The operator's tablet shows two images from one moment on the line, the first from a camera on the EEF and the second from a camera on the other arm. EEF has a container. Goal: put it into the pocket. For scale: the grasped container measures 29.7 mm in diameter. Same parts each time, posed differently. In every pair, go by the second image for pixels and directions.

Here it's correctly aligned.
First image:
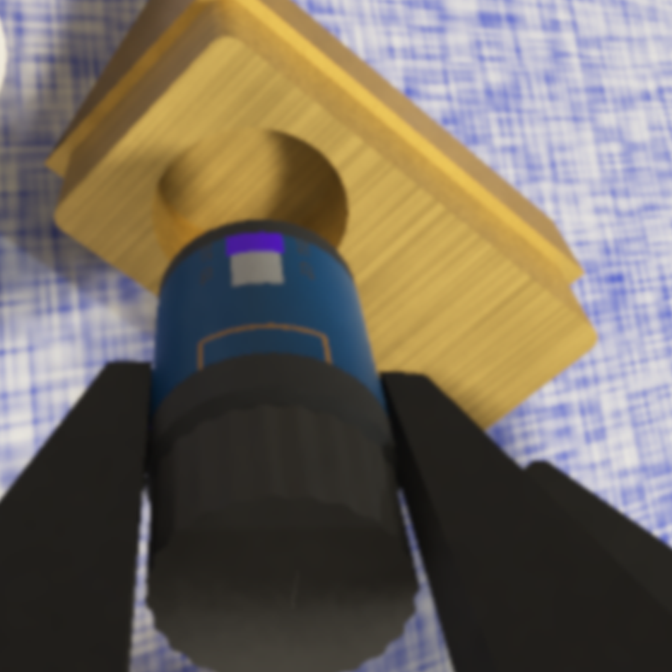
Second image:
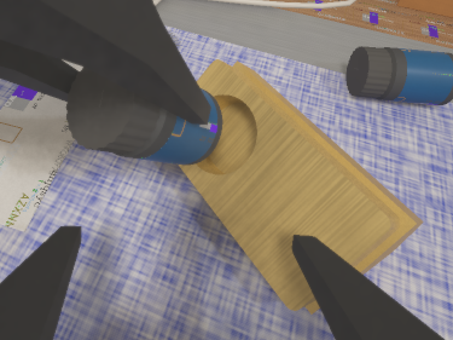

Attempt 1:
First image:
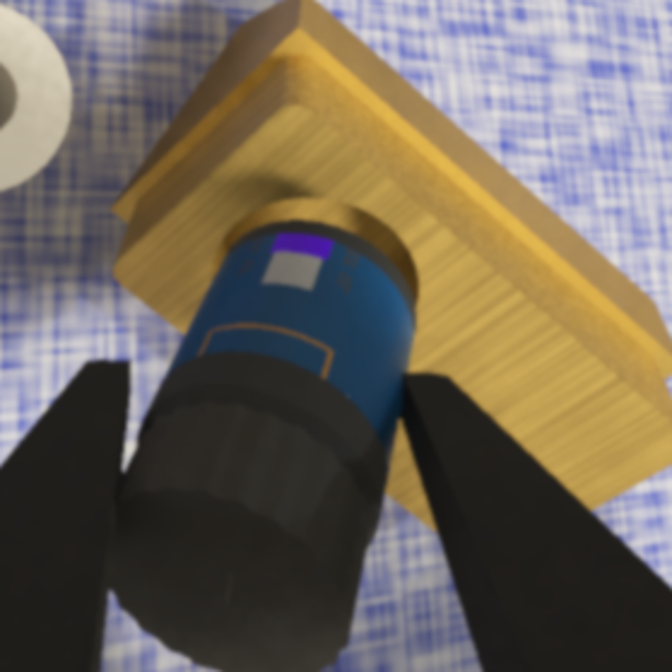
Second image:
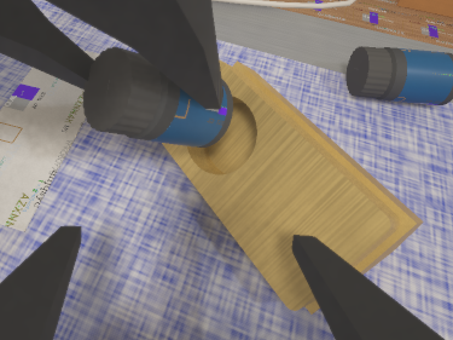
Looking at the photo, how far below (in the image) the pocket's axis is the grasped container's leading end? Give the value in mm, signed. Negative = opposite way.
-7.5
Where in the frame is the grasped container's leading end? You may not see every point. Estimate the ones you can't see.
(206, 111)
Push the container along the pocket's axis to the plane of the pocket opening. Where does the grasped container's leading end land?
(221, 116)
